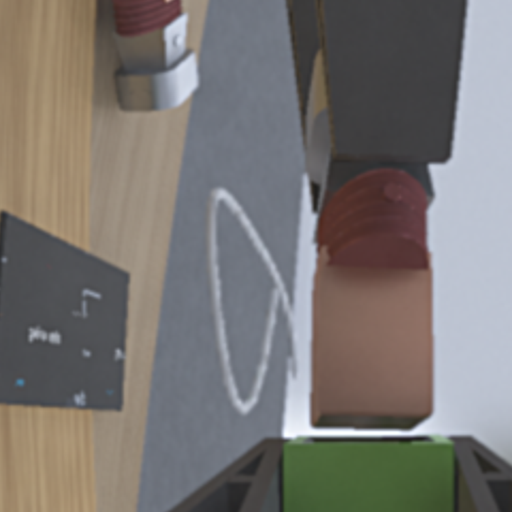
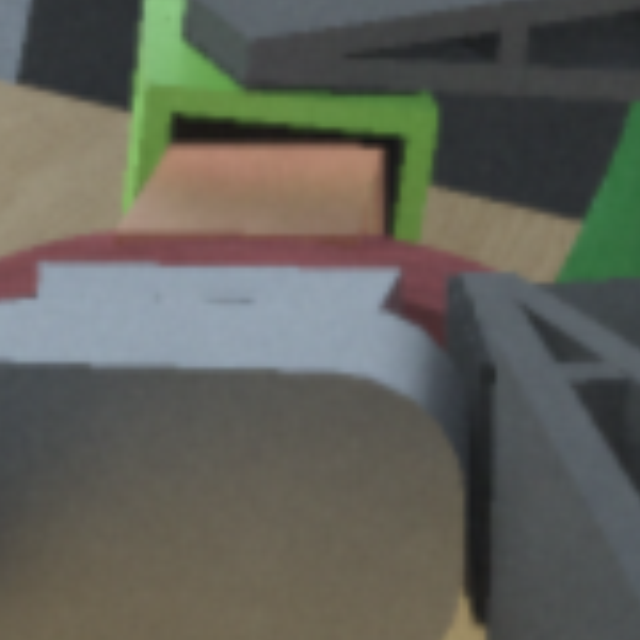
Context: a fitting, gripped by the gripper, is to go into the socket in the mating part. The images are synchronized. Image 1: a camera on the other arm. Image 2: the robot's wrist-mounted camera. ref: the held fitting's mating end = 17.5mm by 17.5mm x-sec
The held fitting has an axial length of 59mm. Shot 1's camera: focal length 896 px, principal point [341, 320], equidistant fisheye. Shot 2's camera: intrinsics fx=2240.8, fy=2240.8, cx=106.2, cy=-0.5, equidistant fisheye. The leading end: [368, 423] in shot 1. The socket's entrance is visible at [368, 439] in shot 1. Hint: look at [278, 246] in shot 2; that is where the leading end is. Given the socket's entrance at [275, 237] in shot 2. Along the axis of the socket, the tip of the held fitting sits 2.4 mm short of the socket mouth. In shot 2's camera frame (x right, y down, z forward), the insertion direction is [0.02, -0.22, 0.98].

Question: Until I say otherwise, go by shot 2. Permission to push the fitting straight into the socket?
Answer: Not yet. Tilt the fitting's tail end 9° right and 4° farther from the camera, pivoting on its leading end. Turn it 8° clockwise, as seen from its tail end. Then slide it straight in.
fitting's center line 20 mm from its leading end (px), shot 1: [369, 301]
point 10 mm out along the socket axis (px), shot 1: [367, 375]
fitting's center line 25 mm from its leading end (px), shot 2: [238, 344]
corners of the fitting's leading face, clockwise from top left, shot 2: [177, 148], [377, 150], [377, 342], [182, 337]
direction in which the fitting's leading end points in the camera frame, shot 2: [0.19, -0.18, 0.97]
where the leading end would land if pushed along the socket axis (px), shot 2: [276, 236]
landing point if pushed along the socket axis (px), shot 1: [368, 439]
